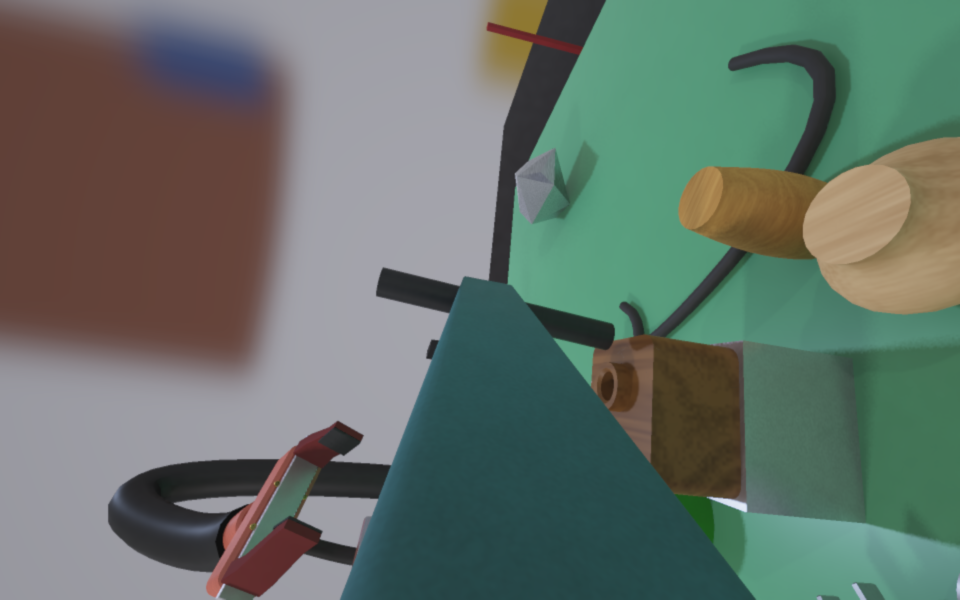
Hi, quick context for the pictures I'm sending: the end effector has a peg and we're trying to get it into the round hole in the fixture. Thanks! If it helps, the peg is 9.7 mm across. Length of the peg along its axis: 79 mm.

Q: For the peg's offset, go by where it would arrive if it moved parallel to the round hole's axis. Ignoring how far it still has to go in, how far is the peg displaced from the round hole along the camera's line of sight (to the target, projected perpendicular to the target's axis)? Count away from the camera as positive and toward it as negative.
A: -2.4 mm

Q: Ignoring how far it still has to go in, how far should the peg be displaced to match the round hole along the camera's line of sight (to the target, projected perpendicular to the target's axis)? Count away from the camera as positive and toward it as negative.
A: +2.4 mm

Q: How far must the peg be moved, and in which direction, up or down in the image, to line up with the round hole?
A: 16.9 mm down

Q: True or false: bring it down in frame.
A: True

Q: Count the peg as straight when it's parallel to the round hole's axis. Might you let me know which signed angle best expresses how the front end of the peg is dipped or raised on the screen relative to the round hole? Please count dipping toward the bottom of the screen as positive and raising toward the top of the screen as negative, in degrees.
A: +4°
